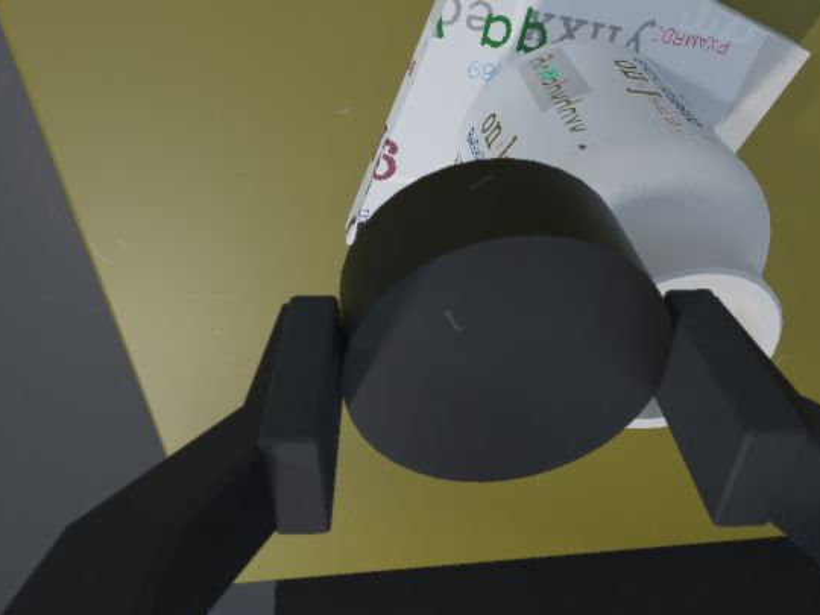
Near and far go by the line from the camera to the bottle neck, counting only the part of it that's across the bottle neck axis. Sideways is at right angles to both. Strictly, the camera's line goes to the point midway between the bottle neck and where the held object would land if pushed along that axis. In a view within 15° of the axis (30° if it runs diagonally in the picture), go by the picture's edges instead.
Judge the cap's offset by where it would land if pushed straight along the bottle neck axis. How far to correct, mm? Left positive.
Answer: -26.6 mm

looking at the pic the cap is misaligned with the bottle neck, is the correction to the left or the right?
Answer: to the right

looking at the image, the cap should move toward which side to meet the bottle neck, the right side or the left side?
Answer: the right side

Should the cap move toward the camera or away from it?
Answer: away

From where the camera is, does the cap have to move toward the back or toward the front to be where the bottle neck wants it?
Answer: back

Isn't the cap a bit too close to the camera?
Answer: Yes
